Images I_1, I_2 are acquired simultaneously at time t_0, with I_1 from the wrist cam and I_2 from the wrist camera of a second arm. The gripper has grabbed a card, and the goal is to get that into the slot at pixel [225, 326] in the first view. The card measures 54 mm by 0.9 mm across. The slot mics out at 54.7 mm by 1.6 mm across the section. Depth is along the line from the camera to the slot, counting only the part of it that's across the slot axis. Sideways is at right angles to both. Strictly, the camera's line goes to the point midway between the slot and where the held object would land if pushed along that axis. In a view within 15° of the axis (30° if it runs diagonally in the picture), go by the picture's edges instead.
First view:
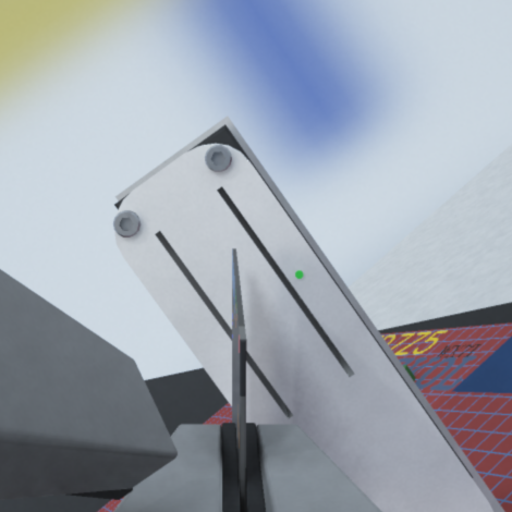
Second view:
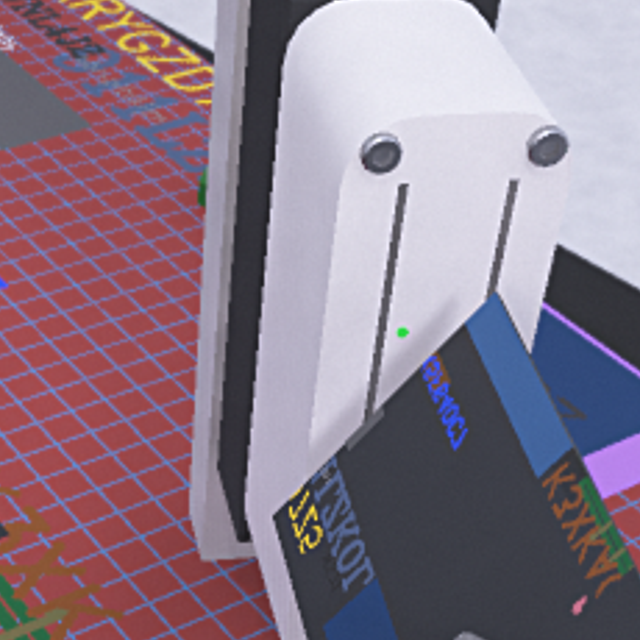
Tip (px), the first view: [233, 366]
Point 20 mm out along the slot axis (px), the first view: [224, 344]
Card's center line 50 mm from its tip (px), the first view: [237, 441]
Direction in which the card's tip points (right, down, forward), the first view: [0.00, -0.17, 0.99]
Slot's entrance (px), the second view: [381, 333]
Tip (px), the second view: [379, 409]
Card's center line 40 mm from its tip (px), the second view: [444, 582]
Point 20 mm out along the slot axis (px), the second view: [412, 405]
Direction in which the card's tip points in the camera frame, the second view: [-0.15, -0.71, 0.69]
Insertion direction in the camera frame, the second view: [-0.16, -0.68, 0.71]
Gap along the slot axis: 11.6 mm
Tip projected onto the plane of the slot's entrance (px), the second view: [362, 368]
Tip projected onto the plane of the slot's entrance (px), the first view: [233, 354]
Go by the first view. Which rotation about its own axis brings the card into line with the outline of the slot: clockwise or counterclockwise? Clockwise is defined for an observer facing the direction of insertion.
Counterclockwise
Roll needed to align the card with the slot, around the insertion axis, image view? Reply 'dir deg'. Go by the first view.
ccw 35
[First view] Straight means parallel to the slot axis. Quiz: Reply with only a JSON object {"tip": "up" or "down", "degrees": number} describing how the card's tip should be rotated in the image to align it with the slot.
{"tip": "down", "degrees": 2}
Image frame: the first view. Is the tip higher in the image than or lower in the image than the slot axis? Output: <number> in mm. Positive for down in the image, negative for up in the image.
7.0
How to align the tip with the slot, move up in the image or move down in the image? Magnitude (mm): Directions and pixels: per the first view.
Up, 7.0 mm
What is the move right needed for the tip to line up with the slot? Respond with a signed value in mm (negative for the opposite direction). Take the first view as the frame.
-2.1
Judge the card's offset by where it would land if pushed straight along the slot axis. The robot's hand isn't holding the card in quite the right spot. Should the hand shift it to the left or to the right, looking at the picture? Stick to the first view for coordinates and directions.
It should shift it to the left.
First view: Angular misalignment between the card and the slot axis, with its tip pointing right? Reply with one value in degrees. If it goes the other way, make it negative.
-1
